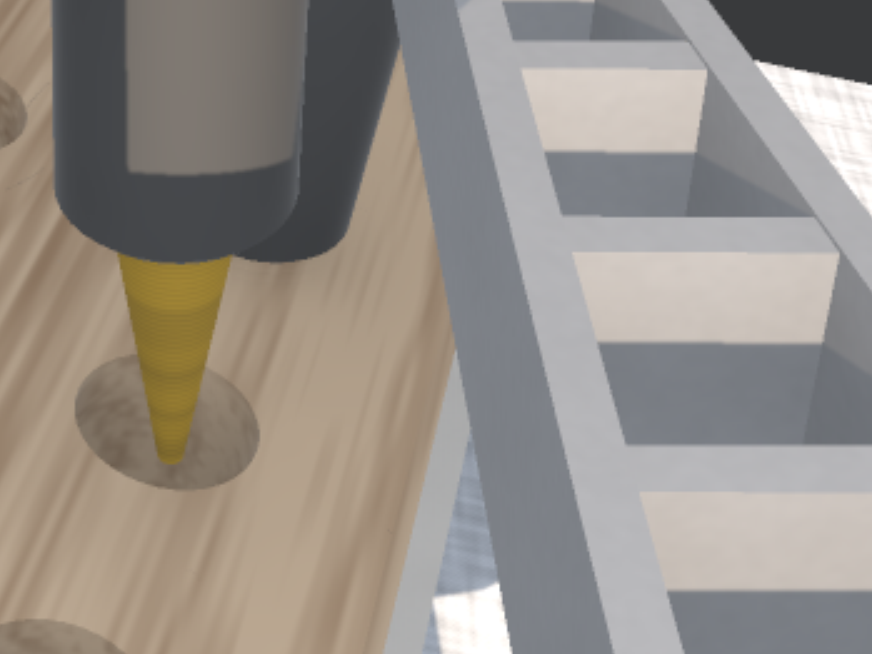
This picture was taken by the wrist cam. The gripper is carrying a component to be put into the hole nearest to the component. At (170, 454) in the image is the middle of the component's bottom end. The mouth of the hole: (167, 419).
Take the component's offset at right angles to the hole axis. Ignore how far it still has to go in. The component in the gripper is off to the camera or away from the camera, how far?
To the camera, 5.2 mm.
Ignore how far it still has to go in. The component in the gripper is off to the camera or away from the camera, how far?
To the camera, 5.2 mm.
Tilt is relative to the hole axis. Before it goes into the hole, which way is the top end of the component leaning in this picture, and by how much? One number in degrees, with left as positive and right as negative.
10°
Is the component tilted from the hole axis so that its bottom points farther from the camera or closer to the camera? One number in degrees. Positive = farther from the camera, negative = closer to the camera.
3
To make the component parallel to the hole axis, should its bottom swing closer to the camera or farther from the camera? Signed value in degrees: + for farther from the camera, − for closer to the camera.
-3
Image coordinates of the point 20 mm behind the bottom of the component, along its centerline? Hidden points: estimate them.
(174, 247)
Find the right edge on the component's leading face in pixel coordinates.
(183, 456)
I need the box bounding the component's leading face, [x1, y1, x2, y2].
[157, 445, 183, 464]
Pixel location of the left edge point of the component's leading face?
(157, 452)
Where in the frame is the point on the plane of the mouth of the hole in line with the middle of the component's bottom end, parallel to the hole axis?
(167, 467)
